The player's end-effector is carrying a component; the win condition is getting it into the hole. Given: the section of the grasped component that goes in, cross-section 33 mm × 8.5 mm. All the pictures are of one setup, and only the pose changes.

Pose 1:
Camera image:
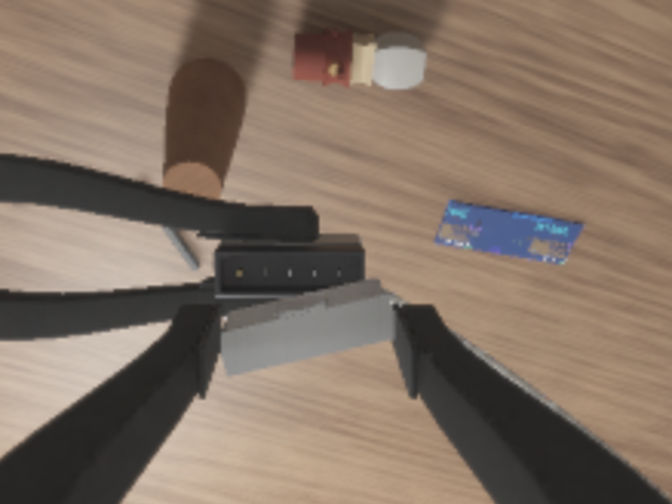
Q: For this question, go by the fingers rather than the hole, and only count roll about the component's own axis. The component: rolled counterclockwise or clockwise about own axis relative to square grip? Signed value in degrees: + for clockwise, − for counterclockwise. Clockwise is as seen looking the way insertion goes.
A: -13

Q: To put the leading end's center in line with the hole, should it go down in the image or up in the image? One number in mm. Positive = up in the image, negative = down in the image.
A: 3.4

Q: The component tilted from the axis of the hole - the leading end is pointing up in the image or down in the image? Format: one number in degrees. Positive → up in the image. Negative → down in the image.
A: 0

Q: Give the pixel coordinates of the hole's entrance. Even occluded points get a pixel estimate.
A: (289, 274)

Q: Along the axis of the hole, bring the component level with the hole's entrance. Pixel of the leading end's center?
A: (307, 288)

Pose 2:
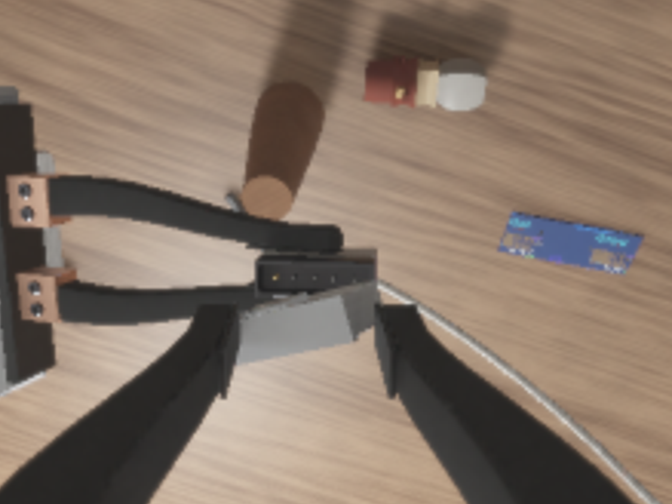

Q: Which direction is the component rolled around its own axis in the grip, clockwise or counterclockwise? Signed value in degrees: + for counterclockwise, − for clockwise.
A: 19

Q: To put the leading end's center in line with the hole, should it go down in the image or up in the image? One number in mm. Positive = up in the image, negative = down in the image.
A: -9.3

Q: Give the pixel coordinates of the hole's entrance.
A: (313, 280)

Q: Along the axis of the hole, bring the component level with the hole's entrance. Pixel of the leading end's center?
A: (344, 250)

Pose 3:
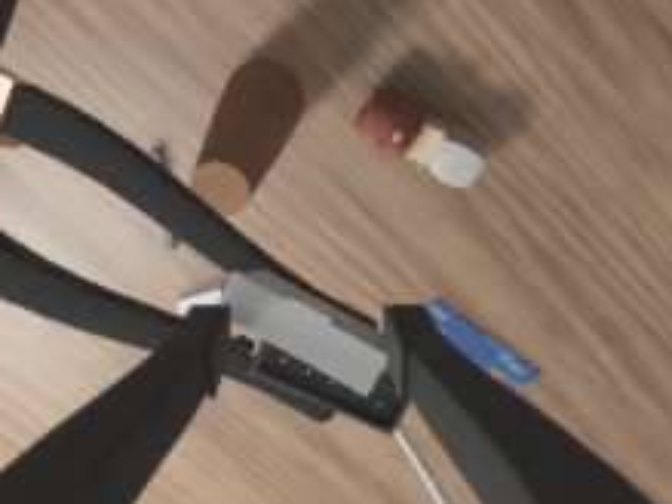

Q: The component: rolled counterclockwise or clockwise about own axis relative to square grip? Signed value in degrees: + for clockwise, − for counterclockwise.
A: 27

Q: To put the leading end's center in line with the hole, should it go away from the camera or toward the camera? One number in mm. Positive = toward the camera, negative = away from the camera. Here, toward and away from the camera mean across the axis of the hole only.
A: -16.3

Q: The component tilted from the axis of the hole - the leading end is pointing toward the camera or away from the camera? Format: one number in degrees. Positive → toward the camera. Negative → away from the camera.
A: -9

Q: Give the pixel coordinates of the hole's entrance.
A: (332, 384)

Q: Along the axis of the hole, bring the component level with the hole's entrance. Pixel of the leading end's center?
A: (319, 315)

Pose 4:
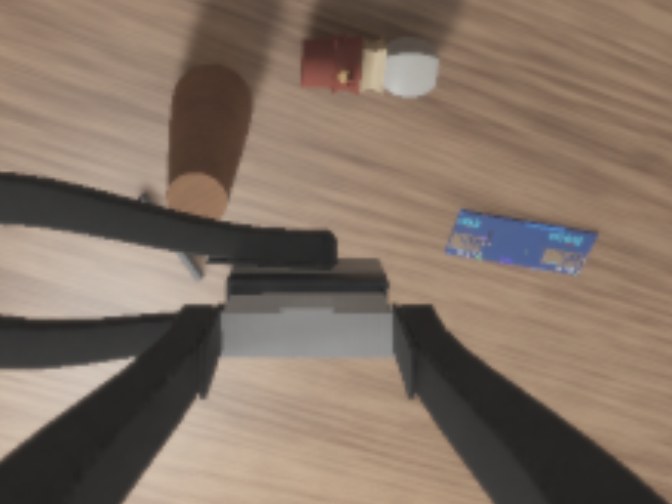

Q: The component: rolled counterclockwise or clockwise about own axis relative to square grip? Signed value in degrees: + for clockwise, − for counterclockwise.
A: 0

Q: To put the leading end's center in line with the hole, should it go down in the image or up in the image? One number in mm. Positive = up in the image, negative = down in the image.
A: 0.0

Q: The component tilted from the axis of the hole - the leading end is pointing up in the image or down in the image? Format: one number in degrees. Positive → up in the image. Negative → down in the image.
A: 0

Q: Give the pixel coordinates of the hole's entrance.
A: (307, 304)

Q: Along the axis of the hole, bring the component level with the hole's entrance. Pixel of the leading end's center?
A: (307, 304)

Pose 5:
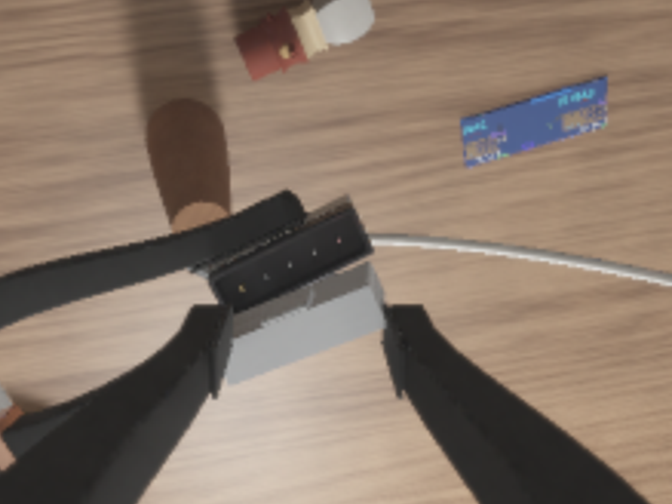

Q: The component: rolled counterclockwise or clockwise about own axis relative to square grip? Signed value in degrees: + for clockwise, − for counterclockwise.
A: -25

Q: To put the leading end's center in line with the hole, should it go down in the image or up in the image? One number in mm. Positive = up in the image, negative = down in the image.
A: 7.2

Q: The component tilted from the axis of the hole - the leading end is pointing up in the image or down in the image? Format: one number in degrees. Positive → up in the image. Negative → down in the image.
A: 7

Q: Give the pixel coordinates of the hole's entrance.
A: (289, 266)

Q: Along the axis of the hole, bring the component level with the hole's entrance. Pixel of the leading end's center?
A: (307, 298)

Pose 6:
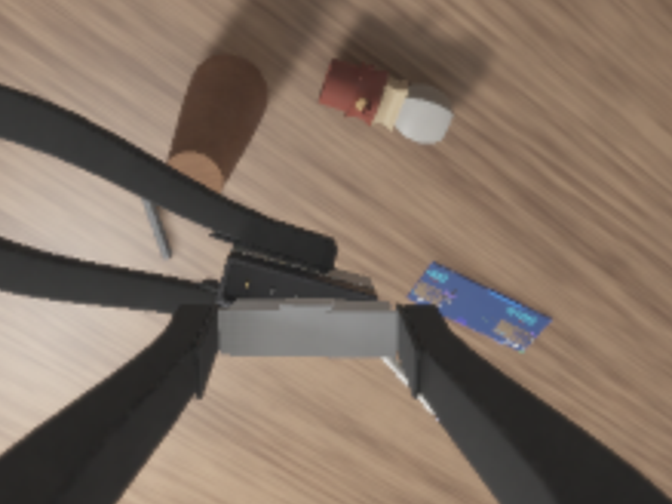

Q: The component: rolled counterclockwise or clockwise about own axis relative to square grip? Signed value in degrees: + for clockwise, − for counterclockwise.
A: 0

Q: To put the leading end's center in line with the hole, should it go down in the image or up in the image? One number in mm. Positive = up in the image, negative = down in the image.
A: 1.1

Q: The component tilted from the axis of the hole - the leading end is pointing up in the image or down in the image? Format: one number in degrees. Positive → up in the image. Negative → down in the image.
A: -5

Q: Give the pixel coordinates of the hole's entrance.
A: (297, 300)

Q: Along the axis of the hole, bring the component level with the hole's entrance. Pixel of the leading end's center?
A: (311, 305)

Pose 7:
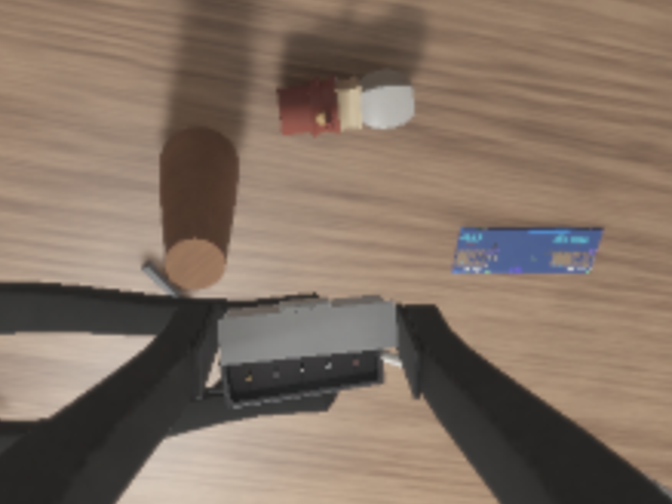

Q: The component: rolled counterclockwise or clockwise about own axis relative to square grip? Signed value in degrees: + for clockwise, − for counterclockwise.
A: -6

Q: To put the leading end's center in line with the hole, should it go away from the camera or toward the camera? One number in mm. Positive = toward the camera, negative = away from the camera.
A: -12.5

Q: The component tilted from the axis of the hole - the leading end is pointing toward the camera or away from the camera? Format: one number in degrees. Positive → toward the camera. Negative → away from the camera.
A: -6

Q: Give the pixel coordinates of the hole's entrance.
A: (302, 372)

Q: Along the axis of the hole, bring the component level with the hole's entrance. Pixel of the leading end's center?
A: (305, 317)

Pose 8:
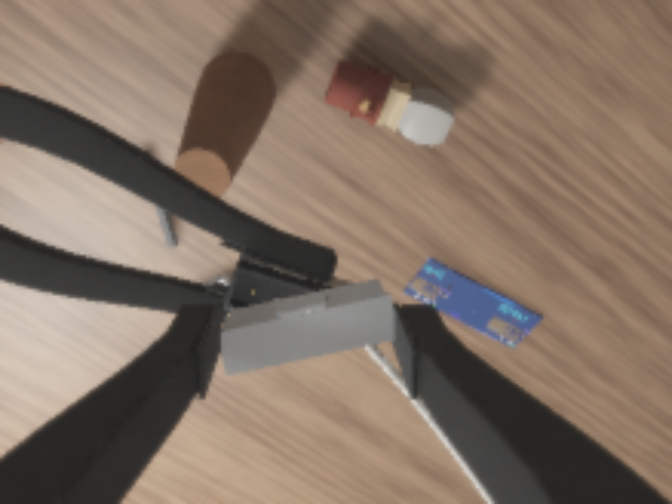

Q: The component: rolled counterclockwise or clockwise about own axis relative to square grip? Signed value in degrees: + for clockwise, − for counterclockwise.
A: -13

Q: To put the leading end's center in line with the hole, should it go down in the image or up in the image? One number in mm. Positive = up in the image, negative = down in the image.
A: -6.5

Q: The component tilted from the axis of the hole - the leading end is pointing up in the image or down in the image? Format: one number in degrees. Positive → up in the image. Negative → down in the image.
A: 0

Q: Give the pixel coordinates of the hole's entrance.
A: (298, 308)

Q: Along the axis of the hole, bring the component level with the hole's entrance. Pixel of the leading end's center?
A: (307, 282)
